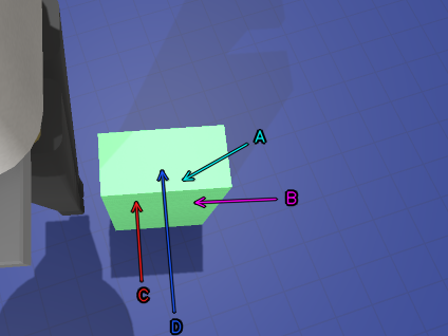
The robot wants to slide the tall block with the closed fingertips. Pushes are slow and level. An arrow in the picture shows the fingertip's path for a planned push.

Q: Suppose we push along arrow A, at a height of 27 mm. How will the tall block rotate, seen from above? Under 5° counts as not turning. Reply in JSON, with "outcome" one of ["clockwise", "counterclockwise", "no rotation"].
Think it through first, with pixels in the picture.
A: The push goes from (247, 144) to (183, 179).
In the picture, it goes mostly left.
The center of mass is at (159, 187). Projected to the push's height, it's at (159, 193).
The push's line passes through the center of mass.
Pushing left, through the center of mass, slides it with almost no turn.
Answer: {"outcome": "no rotation"}
